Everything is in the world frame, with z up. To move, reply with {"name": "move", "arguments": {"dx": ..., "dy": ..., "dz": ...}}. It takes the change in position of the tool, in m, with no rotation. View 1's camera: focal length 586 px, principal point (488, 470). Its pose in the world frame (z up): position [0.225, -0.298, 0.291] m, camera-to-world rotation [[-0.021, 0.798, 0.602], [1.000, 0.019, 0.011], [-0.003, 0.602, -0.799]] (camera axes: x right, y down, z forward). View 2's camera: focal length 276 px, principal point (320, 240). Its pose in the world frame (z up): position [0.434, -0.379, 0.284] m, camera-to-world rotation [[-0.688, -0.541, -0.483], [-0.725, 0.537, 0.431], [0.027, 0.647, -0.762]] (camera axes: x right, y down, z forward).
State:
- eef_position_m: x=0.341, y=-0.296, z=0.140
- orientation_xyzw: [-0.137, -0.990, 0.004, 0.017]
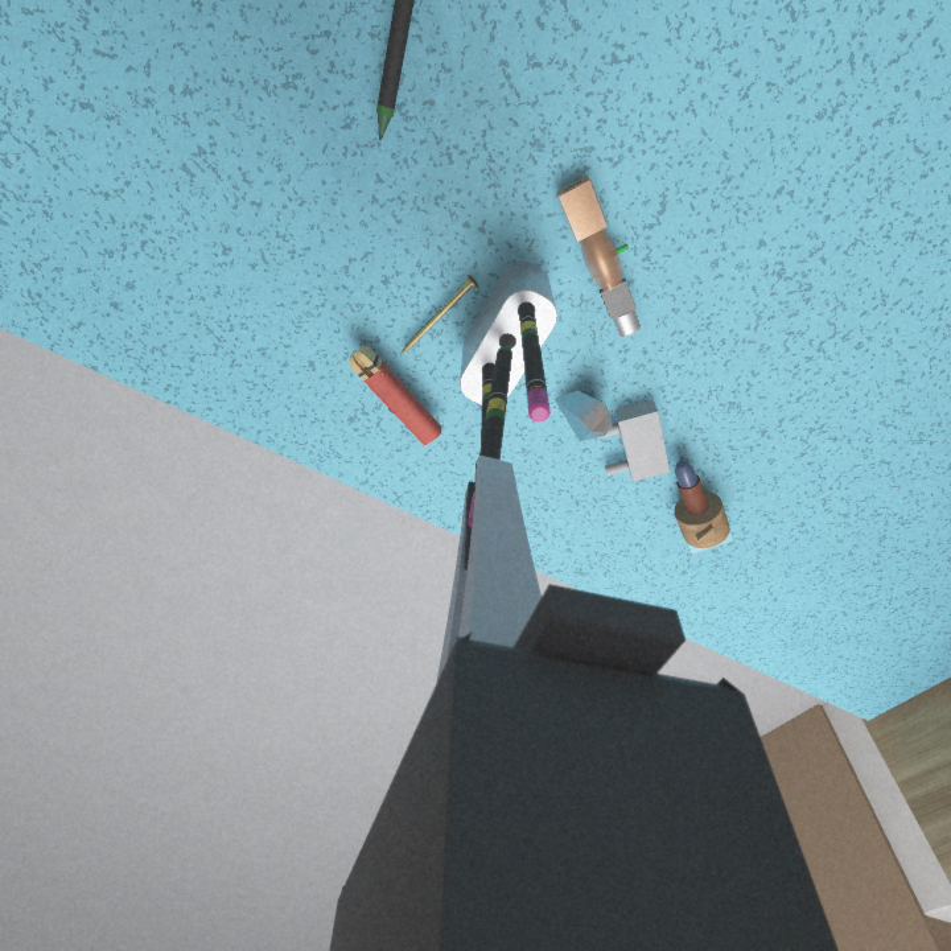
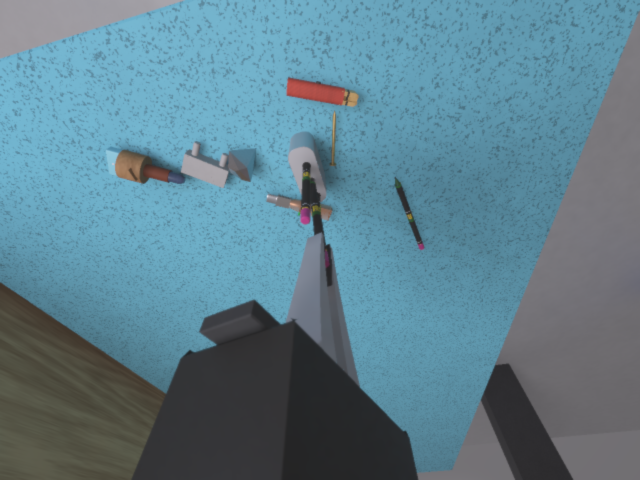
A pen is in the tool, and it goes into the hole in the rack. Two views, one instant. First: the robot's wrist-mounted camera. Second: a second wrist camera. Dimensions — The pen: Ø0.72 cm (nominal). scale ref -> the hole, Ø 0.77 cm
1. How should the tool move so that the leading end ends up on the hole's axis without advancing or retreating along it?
{"name": "move", "arguments": {"dx": -0.001, "dy": 0.001, "dz": 0.000}}
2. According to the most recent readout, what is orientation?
[-0.137, -0.990, 0.004, 0.017]
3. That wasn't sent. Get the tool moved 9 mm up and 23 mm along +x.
{"name": "move", "arguments": {"dx": 0.023, "dy": 0.000, "dz": 0.009}}
